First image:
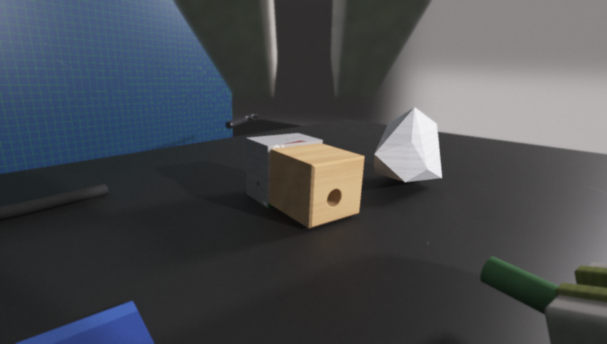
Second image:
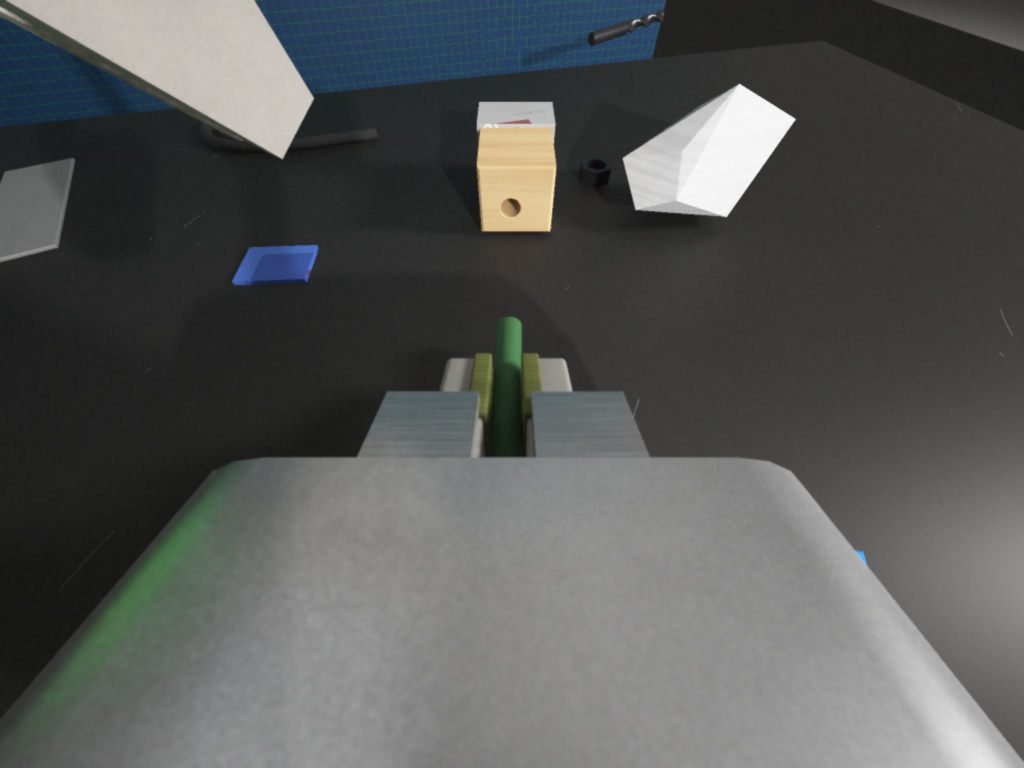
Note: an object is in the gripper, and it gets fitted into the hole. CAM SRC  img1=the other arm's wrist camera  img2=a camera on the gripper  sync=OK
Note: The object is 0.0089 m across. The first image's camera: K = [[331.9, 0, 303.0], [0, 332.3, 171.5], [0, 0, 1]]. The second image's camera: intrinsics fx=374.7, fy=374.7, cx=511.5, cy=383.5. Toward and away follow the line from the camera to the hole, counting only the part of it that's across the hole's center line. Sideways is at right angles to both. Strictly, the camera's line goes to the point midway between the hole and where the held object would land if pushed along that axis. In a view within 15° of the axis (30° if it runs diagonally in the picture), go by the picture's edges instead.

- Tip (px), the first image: (487, 269)
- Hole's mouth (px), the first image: (334, 198)
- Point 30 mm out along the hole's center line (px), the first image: (382, 220)
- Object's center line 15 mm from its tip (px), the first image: (540, 295)
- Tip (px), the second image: (509, 325)
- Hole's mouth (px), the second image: (510, 208)
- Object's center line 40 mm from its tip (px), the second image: (505, 425)
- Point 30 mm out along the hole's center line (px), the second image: (510, 249)
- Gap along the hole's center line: 73.7 mm
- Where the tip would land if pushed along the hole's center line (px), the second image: (509, 207)
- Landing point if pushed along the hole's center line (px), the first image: (334, 197)
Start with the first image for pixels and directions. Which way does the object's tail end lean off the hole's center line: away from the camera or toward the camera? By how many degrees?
Toward, 1 deg
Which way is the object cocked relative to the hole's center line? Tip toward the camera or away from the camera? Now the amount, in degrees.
Away, 1 deg
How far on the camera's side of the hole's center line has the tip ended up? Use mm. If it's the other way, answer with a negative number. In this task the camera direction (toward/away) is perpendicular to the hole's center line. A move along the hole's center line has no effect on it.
0.6
